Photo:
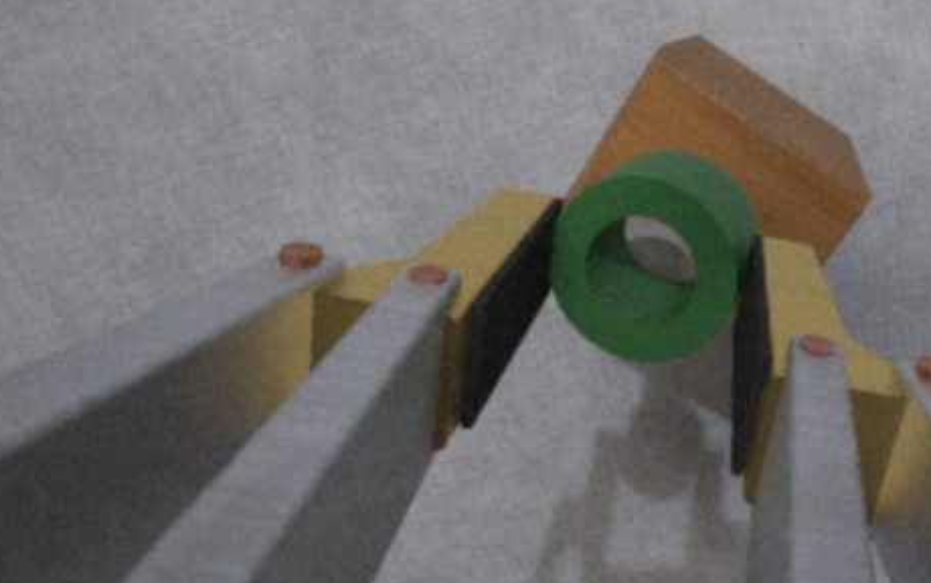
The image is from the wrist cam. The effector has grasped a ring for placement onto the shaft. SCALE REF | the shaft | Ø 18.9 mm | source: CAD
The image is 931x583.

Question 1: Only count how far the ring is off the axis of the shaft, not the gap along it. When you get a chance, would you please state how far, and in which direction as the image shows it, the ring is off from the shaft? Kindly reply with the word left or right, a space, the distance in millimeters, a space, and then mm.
right 2.1 mm
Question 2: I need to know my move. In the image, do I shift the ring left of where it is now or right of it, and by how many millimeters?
Left of it, 2.1 mm
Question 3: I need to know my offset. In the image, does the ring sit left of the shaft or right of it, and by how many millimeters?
Right of it, 2.1 mm
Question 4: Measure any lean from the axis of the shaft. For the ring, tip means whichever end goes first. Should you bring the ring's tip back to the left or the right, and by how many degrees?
The left, 10°
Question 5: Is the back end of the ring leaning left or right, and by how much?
Left, 10°
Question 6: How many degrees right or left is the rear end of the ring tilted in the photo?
10° left.
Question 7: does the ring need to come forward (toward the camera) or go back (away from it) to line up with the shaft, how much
back, 13.2 mm
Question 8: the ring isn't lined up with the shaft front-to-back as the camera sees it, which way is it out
forward, toward the camera
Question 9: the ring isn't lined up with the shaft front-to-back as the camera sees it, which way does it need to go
back, away from the camera
